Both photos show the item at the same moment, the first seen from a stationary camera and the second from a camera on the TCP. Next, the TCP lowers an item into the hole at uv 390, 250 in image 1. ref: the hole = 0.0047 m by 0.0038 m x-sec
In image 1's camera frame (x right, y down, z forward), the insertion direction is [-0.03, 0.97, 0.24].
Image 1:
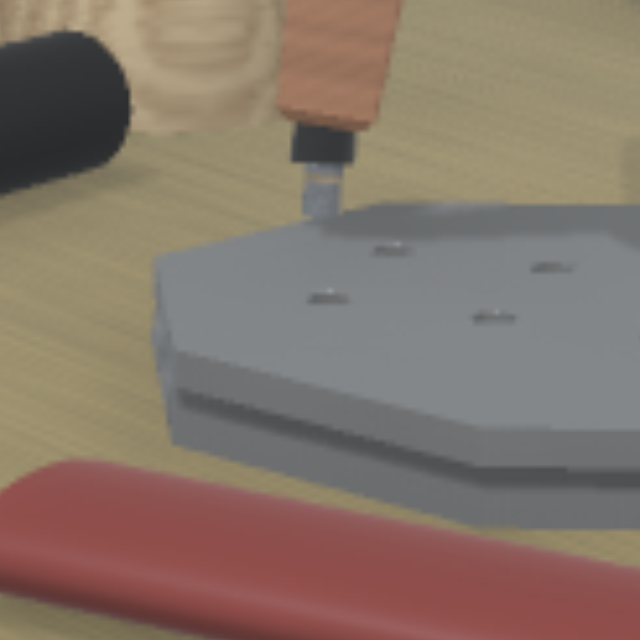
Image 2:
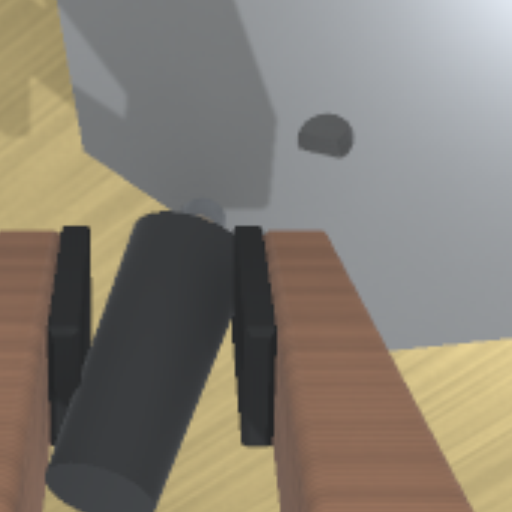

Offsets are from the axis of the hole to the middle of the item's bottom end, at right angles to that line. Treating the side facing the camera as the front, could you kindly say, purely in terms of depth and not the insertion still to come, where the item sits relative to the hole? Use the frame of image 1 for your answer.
Behind it

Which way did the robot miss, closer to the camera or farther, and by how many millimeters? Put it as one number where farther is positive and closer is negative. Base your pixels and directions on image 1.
+11 mm

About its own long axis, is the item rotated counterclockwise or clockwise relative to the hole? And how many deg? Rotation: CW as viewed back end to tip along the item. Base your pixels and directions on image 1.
Clockwise, 0.4 degrees

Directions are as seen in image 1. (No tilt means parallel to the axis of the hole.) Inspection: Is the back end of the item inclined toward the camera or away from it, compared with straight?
The back end is inclined 11.1° away from the camera.

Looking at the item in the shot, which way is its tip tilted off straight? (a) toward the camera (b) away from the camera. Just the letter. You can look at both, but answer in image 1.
a

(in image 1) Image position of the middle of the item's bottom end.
[317, 217]

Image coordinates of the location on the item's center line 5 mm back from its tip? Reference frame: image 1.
[322, 165]

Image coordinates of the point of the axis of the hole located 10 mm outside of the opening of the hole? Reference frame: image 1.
[394, 147]

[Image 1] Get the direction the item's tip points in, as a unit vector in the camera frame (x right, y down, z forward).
[-0.09, 0.99, 0.05]

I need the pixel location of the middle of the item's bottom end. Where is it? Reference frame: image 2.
[203, 218]

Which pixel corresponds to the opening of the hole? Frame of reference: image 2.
[325, 139]

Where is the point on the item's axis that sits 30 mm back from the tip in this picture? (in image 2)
[131, 409]

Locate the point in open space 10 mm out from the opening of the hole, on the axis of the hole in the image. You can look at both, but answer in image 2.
[336, 197]

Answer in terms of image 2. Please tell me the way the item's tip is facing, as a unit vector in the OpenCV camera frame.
[0.20, -0.49, 0.85]

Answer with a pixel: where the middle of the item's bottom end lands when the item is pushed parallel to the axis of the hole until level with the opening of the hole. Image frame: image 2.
[203, 214]

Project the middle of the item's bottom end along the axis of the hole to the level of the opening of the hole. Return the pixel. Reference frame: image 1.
[317, 222]

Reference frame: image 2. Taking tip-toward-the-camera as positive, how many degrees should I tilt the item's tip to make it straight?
4.2 degrees

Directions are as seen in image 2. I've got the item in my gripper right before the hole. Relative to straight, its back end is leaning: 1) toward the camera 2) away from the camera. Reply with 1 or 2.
1
